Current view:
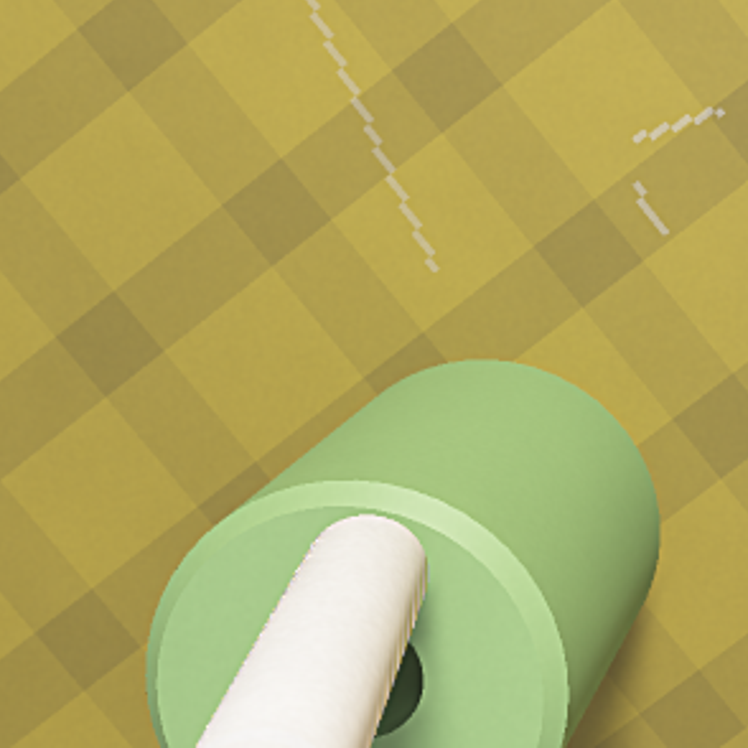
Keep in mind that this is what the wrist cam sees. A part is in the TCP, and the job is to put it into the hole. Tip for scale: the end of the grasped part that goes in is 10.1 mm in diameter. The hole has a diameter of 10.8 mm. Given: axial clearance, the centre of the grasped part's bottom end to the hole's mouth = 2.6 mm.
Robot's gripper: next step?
Tilt the part's tail end 11° left, pivoting on its tip. Shift the part 1.9 mm left and 10.3 mm down in the image. Then push it straight in.
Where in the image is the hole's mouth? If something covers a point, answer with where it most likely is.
(360, 677)
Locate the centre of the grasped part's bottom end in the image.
(367, 571)
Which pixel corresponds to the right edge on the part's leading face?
(424, 568)
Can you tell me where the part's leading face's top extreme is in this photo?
(365, 517)
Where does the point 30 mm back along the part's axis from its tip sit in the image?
(303, 709)
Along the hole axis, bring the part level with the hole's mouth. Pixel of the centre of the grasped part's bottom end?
(377, 560)
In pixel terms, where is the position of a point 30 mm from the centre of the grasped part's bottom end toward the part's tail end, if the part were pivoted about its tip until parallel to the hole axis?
(219, 726)
